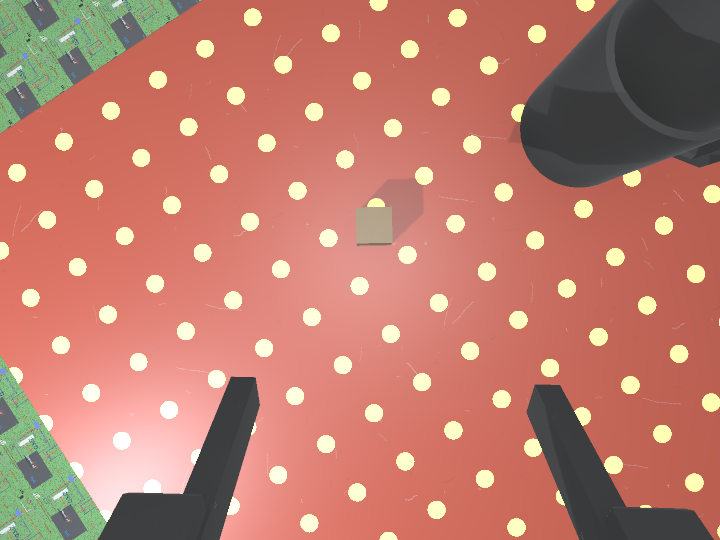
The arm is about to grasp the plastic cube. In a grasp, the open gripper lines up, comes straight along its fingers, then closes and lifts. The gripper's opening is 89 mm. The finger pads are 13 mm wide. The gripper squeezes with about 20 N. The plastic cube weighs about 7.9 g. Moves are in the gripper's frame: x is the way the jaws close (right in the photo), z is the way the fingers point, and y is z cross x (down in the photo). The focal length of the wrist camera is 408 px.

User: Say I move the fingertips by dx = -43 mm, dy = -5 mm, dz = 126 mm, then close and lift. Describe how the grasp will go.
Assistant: A finger hits the plastic cube on the way in.

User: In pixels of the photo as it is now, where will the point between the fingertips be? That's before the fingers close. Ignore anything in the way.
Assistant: (310, 224)

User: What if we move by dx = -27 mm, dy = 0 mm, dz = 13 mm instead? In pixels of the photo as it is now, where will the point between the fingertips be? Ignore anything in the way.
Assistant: (315, 362)

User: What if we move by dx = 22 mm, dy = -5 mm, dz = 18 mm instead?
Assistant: (453, 347)

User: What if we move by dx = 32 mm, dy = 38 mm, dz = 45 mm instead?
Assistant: (453, 378)

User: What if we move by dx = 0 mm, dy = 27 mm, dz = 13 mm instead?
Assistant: (387, 417)
